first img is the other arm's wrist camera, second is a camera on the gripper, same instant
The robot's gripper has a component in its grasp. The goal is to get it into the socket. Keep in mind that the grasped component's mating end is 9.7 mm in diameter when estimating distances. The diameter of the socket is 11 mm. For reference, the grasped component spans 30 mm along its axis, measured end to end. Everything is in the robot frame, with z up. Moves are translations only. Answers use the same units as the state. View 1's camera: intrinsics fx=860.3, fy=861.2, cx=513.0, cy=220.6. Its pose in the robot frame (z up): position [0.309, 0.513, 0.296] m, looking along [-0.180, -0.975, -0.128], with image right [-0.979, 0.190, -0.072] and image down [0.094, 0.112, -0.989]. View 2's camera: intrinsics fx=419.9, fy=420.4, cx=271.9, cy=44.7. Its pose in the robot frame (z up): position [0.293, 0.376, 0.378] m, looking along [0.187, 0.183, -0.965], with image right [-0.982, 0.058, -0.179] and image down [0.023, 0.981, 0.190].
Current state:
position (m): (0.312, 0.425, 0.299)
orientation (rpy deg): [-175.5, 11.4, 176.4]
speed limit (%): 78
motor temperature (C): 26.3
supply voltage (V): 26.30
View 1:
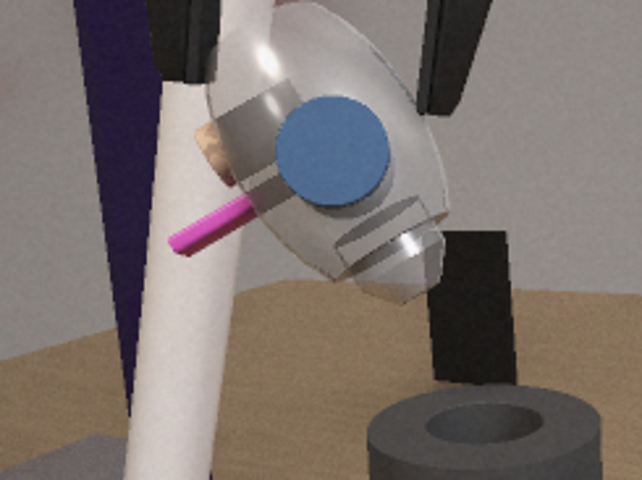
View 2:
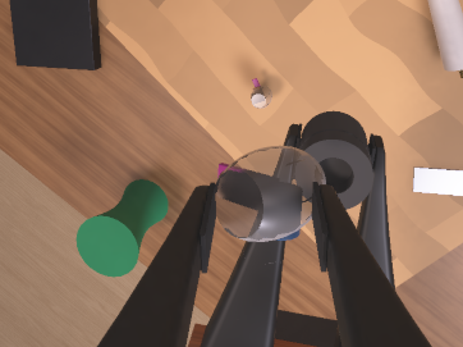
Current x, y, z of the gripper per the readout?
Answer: (0.312, 0.425, 0.299)
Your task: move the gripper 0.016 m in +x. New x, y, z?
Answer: (0.328, 0.425, 0.299)
